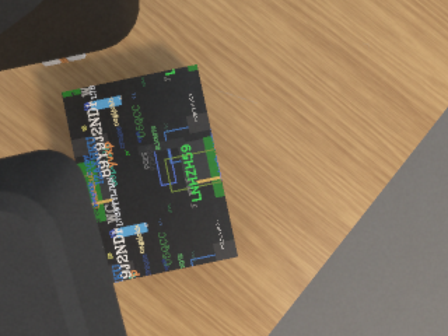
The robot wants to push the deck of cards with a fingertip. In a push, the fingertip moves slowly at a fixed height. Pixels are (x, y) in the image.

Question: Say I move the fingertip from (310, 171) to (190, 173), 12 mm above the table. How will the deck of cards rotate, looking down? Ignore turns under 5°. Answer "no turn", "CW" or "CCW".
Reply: no turn
